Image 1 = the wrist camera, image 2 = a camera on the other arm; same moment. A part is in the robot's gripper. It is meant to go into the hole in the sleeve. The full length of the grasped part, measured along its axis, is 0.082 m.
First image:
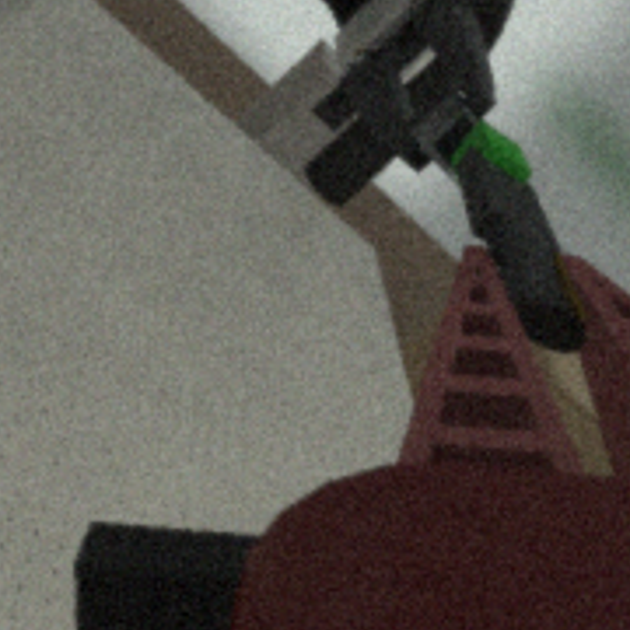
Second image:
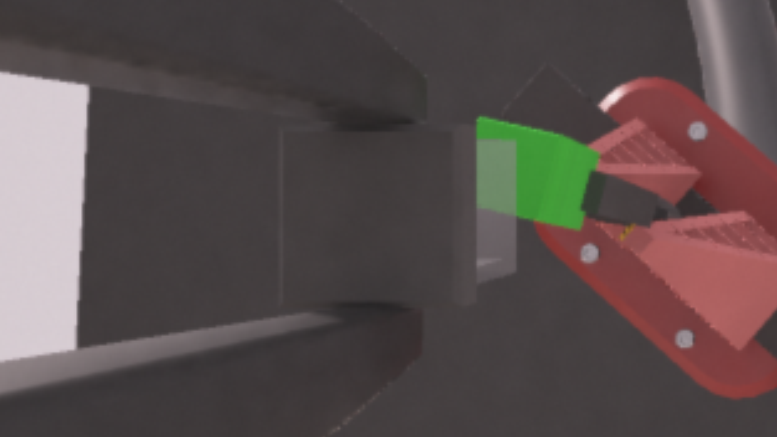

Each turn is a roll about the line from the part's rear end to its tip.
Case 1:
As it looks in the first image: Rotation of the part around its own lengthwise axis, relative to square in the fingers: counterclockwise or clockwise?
Clockwise

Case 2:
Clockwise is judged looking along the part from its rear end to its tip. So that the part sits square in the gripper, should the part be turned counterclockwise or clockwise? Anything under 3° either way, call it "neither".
Counterclockwise

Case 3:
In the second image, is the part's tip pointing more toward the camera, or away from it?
Toward
